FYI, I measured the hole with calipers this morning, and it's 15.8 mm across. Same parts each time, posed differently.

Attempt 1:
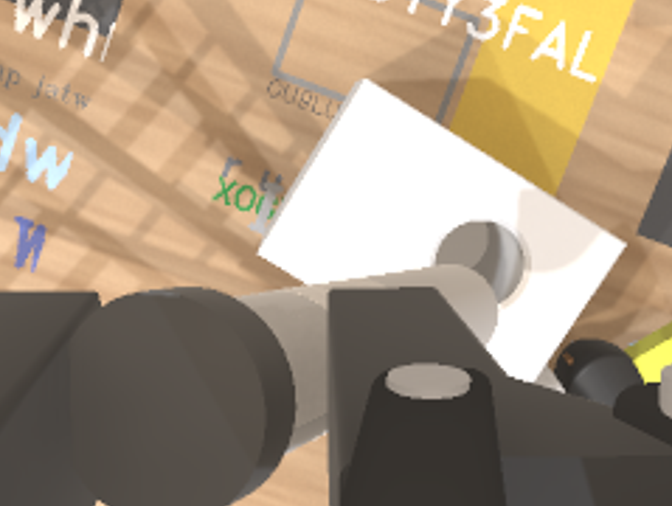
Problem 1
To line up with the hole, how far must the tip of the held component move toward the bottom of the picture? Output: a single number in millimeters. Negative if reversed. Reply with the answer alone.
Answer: -3.0
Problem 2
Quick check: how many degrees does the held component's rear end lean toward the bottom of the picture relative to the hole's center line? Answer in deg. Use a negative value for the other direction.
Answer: -6
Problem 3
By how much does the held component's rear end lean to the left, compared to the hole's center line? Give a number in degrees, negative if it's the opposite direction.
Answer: 21
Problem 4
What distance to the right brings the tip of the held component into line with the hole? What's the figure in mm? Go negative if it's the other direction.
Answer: 8.4
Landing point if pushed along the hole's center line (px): (431, 282)
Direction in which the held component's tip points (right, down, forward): [0.36, -0.06, 0.93]
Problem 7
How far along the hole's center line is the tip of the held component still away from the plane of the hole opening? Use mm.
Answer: Hard to tell when looking along the axis: probably 13 to 34 mm. A look from the side would settle it.

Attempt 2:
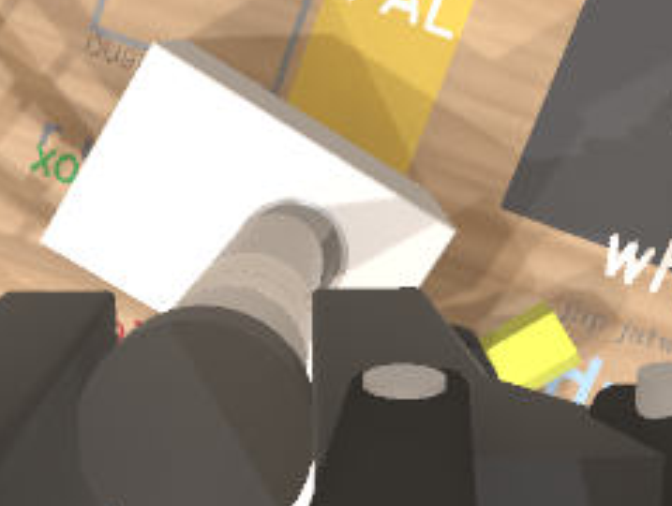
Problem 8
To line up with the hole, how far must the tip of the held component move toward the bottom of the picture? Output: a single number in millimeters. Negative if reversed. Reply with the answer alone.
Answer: -0.5
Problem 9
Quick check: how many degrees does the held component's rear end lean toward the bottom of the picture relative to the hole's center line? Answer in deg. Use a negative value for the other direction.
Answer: -4
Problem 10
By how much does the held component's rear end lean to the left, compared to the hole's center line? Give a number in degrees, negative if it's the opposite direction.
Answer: 2
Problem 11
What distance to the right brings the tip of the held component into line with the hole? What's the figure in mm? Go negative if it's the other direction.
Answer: 2.4
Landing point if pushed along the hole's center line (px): (275, 258)
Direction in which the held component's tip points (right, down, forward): [0.04, -0.17, 0.98]
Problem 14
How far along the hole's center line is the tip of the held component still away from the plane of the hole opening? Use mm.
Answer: Hard to tell when looking along the axis: probably 0 to 7 mm. A look from the side would settle it.

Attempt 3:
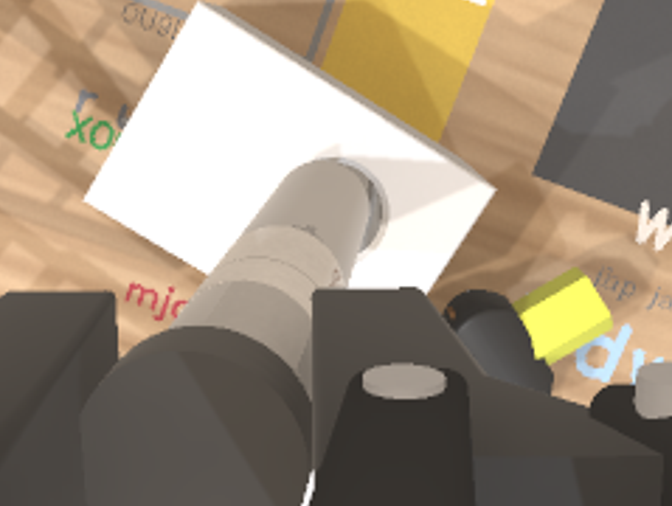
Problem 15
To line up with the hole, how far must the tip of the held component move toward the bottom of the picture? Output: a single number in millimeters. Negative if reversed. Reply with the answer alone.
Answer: 1.8
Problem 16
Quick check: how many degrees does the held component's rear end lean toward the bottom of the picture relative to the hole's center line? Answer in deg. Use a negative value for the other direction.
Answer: 3
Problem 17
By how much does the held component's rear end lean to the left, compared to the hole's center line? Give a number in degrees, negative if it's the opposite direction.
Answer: 7
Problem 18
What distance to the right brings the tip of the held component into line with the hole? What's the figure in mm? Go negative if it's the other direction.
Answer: 1.7
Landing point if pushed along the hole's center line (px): (321, 202)
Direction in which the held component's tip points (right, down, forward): [0.12, -0.28, 0.95]
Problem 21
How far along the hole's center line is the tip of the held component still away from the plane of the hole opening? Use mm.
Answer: Hard to tell when looking along the axis: probably 0 to 10 mm. A look from the side would settle it.

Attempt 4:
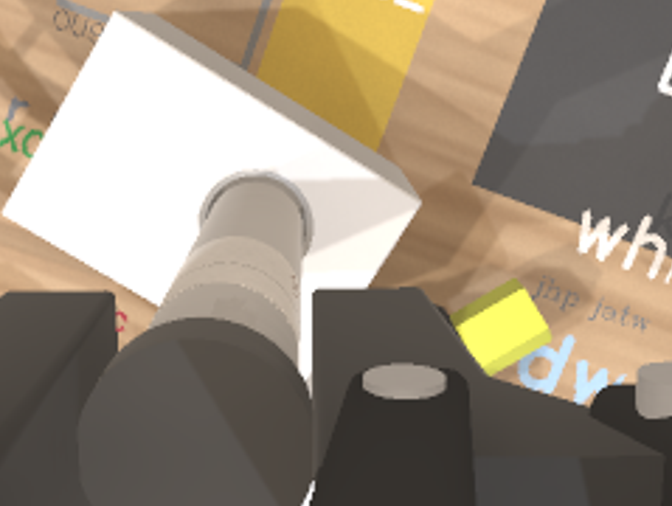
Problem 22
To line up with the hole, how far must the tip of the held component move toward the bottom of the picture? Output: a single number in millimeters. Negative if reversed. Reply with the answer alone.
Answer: -0.2
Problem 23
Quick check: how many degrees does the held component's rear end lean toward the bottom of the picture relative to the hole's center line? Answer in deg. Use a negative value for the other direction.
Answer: 0
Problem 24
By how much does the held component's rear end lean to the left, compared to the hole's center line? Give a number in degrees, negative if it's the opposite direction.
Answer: 0
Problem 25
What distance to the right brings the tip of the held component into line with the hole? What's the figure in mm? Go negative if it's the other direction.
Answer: 0.0
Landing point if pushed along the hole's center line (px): (255, 228)
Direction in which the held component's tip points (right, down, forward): [0.00, -0.24, 0.97]
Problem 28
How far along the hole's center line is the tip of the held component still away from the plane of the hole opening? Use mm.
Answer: Hard to tell when looking along the axis: probably 0 to 6 mm. A look from the side would settle it.

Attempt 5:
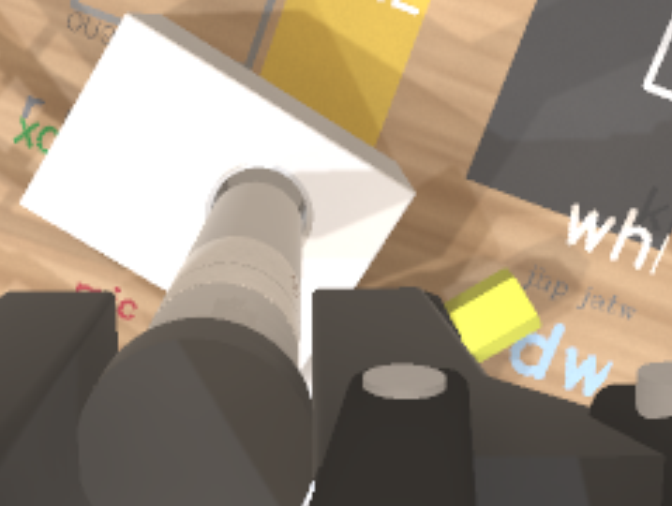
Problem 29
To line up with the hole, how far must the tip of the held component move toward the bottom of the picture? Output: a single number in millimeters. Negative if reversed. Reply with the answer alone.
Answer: 0.0
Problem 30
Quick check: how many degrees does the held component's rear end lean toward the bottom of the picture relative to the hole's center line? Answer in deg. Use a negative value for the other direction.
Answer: 0
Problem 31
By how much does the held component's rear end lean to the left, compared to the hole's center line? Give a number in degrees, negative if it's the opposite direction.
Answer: 0
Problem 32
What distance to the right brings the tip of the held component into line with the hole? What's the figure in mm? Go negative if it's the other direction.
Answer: 0.0
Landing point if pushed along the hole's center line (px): (258, 216)
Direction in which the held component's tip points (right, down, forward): [0.00, -0.24, 0.97]
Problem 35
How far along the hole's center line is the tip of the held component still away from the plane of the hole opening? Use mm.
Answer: Hard to tell when looking along the axis: probably 0 to 17 mm. A look from the side would settle it.

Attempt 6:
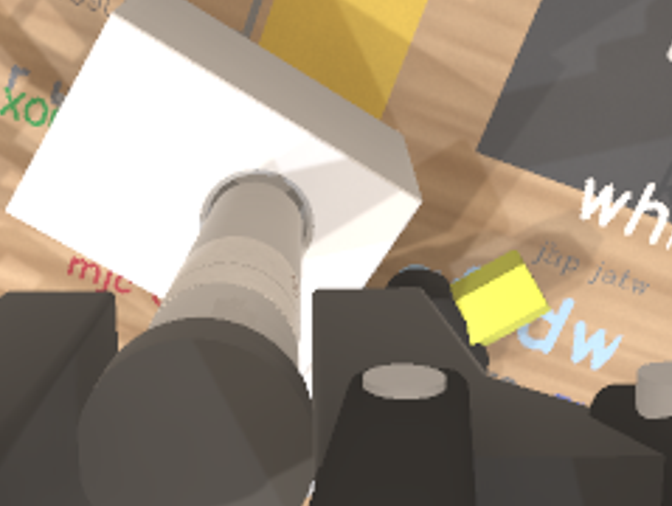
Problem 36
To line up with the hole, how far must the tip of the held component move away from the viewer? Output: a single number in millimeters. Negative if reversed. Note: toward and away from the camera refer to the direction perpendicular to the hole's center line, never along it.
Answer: 0.1
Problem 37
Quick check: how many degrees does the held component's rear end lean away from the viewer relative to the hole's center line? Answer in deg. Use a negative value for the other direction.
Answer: -8
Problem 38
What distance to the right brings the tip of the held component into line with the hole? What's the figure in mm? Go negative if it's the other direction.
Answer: 0.1
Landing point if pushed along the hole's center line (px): (256, 224)
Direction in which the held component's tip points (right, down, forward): [0.00, -0.24, 0.97]
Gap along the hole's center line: 1.9 mm

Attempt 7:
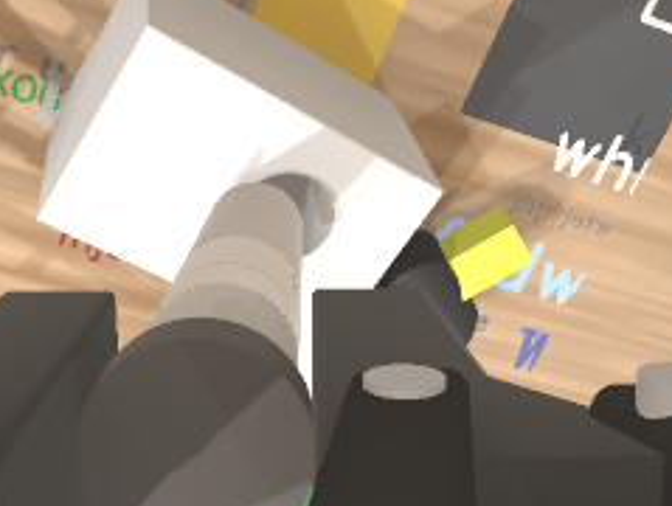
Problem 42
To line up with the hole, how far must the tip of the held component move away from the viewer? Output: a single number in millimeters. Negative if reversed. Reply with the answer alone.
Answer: 3.4
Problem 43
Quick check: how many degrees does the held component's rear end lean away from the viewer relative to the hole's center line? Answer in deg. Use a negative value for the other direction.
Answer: -19
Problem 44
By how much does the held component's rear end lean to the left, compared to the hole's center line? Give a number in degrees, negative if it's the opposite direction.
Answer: 4
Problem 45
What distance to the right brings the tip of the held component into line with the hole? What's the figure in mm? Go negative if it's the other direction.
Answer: 5.1
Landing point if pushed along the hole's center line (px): (251, 209)
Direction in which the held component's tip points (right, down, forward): [0.00, -0.24, 0.97]
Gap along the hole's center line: 6.4 mm

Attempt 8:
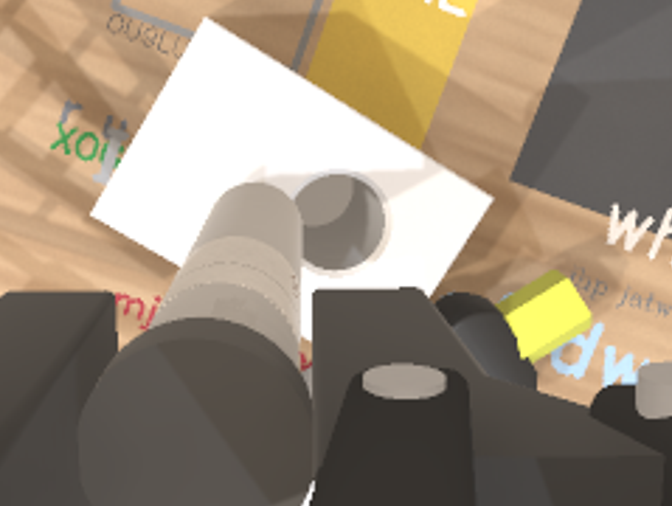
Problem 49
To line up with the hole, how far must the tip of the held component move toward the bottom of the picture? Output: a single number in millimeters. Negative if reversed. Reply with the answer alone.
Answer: 0.7
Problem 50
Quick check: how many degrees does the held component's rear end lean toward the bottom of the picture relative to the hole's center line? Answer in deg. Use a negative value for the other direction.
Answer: 0
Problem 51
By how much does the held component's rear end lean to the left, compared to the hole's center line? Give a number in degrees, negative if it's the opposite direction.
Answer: 5
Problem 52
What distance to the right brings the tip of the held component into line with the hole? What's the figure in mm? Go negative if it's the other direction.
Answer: 13.4
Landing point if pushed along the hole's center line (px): (253, 221)
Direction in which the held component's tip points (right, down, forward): [0.00, -0.24, 0.97]
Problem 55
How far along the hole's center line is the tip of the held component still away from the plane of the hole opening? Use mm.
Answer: Hard to tell when looking along the axis: probably 0 to 12 mm. A look from the side would settle it.
